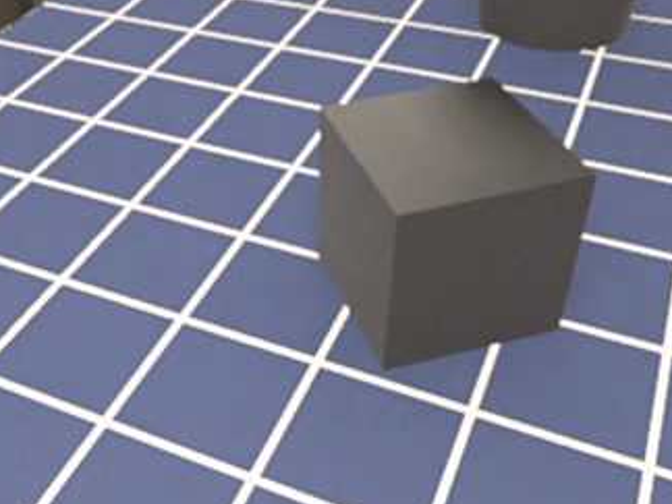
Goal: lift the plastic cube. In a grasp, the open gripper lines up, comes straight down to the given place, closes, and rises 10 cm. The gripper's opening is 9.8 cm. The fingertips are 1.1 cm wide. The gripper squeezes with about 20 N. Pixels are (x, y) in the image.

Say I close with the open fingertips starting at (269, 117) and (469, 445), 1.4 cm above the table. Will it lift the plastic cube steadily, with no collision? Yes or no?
Yes
